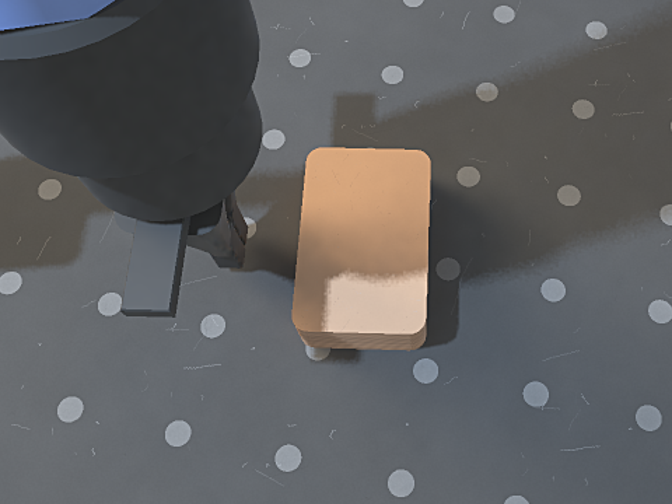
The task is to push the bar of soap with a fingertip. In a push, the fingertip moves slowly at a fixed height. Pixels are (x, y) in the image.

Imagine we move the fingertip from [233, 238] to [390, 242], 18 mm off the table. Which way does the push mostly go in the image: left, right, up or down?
right

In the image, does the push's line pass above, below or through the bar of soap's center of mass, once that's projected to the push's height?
Through it

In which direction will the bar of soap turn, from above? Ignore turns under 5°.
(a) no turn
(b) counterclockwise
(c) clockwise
a
